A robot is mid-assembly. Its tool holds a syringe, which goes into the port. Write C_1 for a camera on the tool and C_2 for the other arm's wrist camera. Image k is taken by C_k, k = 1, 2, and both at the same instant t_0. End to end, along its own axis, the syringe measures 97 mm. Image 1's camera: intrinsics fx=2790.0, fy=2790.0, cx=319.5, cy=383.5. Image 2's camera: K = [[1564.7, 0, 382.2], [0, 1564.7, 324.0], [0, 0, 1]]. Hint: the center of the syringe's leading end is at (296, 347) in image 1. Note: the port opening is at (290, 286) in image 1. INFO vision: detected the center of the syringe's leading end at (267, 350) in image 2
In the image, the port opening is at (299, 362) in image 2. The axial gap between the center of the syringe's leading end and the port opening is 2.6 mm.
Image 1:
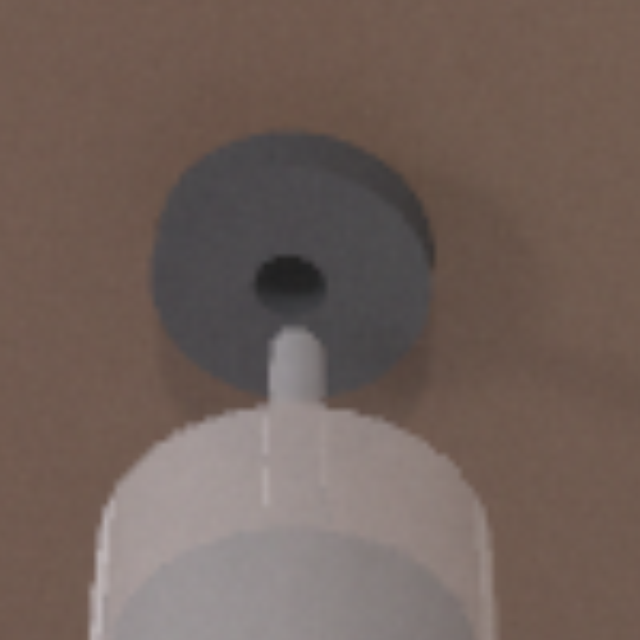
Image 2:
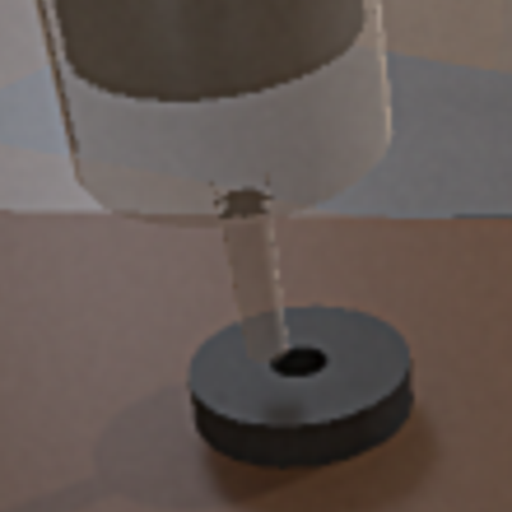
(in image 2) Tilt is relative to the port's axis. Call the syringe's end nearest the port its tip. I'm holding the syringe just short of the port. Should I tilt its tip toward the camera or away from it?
Toward the camera.

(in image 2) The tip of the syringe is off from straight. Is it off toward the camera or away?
away
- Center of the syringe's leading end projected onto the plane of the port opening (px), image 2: (270, 377)
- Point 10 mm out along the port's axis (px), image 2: (287, 256)

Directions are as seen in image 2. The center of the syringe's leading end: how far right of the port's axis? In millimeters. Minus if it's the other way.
-2.5
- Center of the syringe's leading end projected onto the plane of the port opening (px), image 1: (299, 324)
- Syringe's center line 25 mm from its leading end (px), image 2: (222, 75)
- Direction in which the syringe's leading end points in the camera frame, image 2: [0.08, 0.80, 0.59]

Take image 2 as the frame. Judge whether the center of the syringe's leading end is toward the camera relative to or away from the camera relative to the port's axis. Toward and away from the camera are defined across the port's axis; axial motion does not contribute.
Toward

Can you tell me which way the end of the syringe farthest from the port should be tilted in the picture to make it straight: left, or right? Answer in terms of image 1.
Left

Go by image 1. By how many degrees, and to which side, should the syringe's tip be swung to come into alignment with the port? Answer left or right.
4.4 degrees, right
